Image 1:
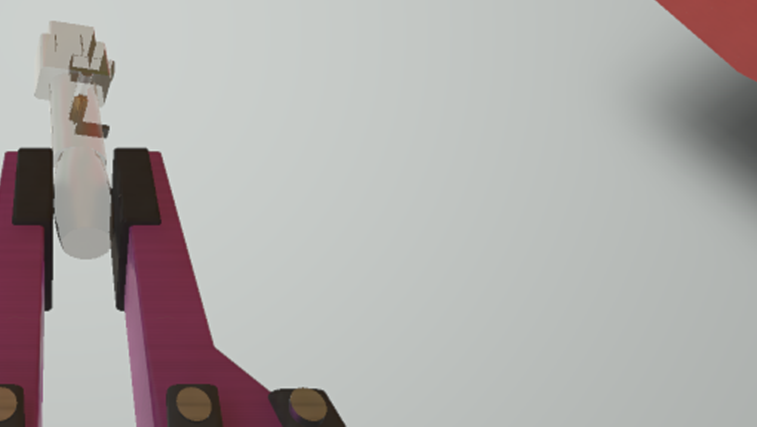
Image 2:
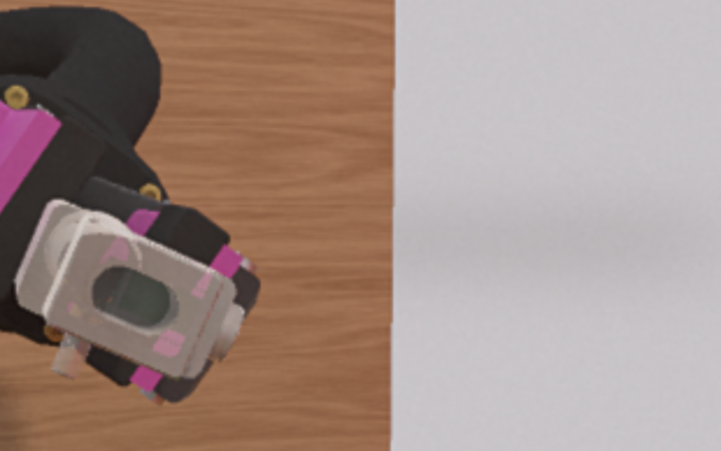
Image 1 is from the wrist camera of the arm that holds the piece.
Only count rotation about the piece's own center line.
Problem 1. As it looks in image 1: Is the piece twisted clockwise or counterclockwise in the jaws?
Clockwise
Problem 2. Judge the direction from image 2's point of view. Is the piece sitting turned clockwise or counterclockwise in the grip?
Counterclockwise
